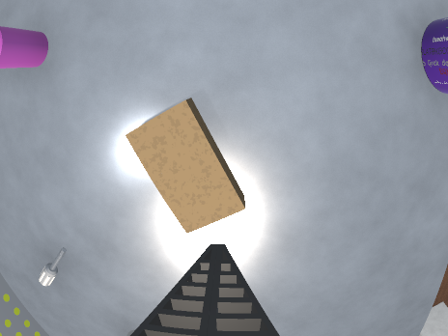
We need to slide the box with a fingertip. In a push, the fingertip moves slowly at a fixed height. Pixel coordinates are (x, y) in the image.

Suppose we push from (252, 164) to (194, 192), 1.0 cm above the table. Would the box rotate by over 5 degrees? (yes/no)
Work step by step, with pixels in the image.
In the image, it goes mostly left.
The center of mass is at (187, 168).
The push's line passes below the center of mass.
Pushing left, below the center of mass, turns it clockwise.
Answer: yes
